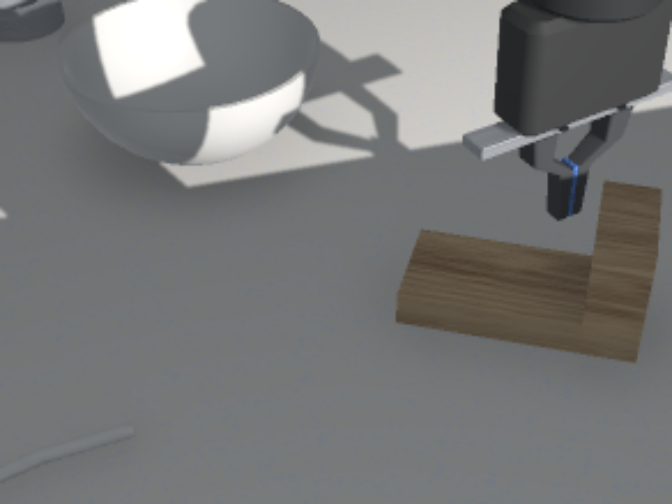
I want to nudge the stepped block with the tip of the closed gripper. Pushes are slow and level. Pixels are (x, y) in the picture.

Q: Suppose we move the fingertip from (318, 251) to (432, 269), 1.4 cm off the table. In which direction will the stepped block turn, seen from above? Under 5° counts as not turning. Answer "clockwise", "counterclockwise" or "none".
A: none
